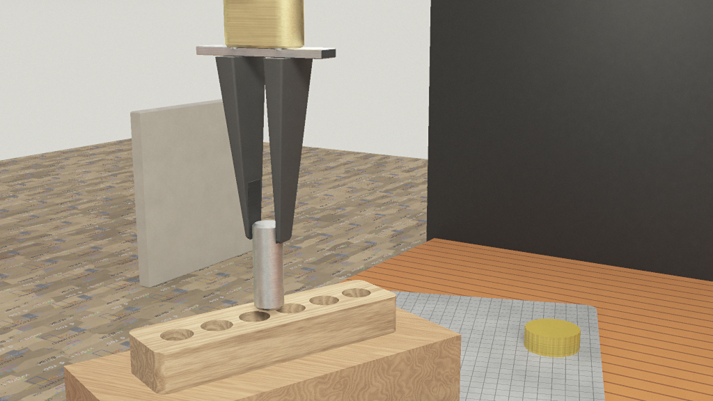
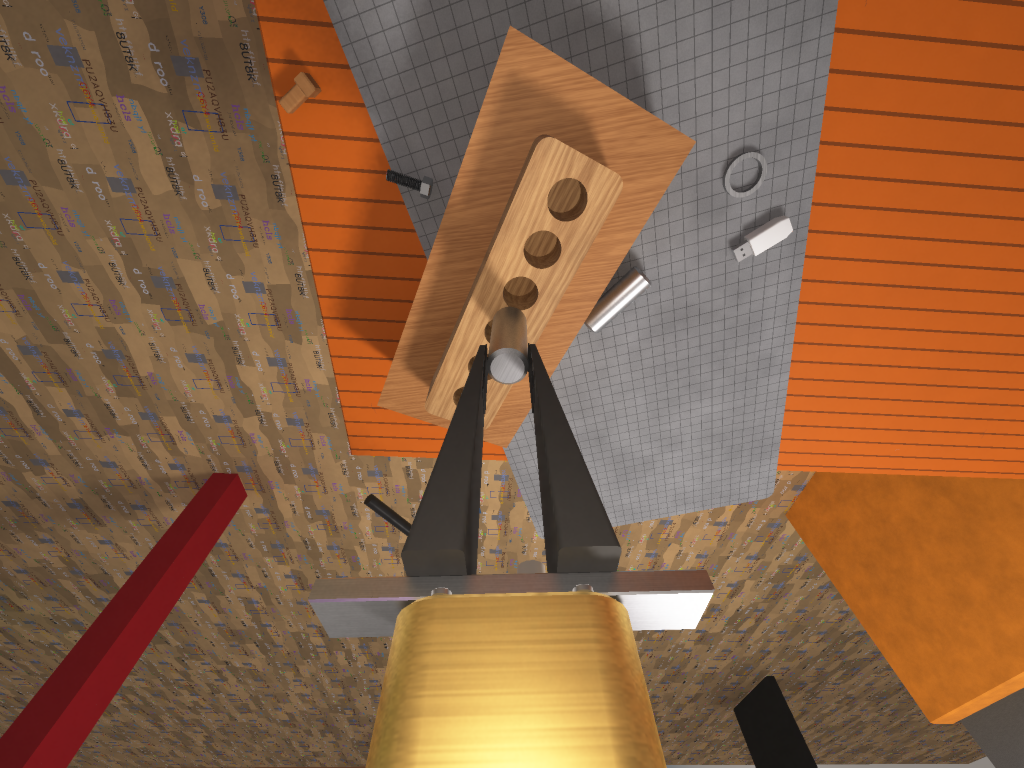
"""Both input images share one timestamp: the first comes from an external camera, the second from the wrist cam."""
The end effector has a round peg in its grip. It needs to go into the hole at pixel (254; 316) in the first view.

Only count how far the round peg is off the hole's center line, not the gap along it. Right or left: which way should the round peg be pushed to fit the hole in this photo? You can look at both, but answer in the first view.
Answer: It should be pushed to the left.
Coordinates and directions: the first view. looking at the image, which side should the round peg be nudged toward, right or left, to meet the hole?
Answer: left
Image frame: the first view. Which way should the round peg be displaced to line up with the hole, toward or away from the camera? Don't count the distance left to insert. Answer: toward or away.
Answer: toward
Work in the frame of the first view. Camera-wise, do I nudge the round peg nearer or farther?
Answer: nearer
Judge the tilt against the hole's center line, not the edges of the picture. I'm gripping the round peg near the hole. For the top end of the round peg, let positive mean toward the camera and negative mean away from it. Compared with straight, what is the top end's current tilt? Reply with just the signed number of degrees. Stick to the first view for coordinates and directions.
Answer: -3.3
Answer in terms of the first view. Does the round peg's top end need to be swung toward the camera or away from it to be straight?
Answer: The top end needs to be swung toward the camera.
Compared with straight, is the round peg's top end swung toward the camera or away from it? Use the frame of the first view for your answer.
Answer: The top end is swung away from the camera.
